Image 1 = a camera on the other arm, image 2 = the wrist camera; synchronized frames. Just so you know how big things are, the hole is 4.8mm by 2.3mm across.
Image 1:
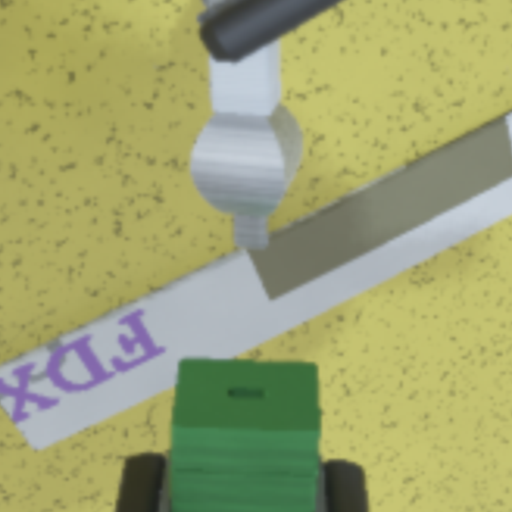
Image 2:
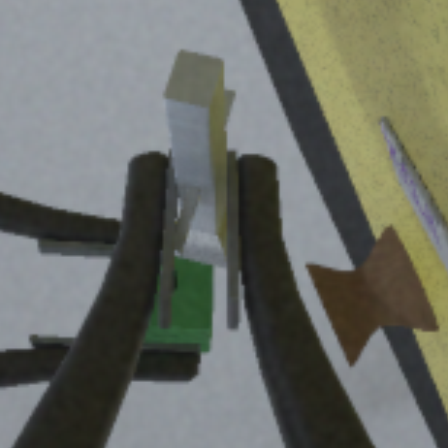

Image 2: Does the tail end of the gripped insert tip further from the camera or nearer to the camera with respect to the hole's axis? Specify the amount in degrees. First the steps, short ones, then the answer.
Tip at x=209, y=252
50 mm back along its center line: x=197, y=117
If it were straight, that would be at x=214, y=136
The difference has a component of 19.6 px further from the camera
At about 7.35 px/mm, that's 19.6 / 7.35 = 2.7 mm
Its tail end leans asin(2.7 / 50) = 3° that way, so its tip points nearer to the camera
Final answer: further, 3°

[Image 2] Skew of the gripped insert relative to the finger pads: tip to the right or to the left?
right

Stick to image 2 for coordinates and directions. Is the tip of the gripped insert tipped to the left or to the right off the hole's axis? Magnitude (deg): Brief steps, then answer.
Tip at x=209, y=252
50 mm back along its center line: x=197, y=117
If it were straight, that would be at x=214, y=136
The difference has a component of 17.3 px to the left
At about 8.09 px/mm, that's 17.3 / 8.09 = 2.1 mm
Its tail end leans asin(2.1 / 50) = 2° that way, so its tip points to the right
Final answer: right, 2°
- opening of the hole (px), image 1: x=247, y=393
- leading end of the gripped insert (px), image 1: x=250, y=244
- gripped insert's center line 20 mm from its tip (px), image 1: x=246, y=90
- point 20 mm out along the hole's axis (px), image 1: x=252, y=249
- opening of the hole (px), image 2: x=170, y=280
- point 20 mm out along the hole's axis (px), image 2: x=168, y=248
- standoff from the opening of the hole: 17.2 mm
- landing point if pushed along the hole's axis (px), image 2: x=208, y=279
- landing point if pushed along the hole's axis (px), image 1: x=246, y=363

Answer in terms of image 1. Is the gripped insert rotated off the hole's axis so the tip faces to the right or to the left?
right

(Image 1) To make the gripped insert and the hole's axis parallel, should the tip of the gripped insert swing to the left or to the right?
left

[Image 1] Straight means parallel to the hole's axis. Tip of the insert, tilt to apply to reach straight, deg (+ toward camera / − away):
3°

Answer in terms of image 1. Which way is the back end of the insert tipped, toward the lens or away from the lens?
Toward the lens
